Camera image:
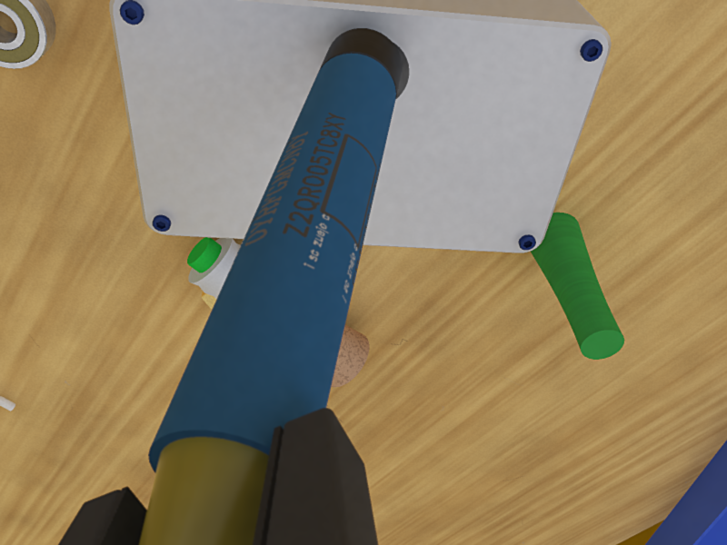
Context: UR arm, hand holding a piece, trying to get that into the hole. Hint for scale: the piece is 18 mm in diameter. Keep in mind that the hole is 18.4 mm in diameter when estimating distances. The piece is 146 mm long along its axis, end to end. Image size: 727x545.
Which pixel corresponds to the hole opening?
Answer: x=372, y=73
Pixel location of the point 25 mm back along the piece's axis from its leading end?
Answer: x=347, y=117
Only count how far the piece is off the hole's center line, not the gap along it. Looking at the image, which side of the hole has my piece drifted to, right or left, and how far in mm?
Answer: Left, 2 mm
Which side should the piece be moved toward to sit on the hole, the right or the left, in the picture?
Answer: right
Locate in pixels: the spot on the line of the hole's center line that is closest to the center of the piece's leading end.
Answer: x=373, y=84
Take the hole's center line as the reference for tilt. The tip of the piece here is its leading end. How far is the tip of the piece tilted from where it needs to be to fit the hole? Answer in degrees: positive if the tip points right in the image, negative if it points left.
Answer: +11°
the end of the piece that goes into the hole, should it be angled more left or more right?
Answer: left
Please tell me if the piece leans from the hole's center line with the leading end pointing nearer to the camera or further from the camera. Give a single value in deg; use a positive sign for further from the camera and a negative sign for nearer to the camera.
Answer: -1
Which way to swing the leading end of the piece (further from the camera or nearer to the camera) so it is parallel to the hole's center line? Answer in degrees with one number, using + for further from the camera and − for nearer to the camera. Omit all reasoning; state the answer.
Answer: 1
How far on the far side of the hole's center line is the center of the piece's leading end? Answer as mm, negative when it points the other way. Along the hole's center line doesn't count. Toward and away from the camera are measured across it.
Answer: -5
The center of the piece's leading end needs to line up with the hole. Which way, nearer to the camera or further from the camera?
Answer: further
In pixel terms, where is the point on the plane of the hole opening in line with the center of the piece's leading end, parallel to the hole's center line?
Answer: x=363, y=54
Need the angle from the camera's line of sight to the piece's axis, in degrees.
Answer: 26
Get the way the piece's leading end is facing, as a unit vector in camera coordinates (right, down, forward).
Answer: [0.14, -0.67, 0.72]
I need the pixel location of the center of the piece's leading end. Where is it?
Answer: x=364, y=64
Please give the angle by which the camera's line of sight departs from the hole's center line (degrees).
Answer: 23
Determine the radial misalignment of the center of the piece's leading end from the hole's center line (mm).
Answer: 5
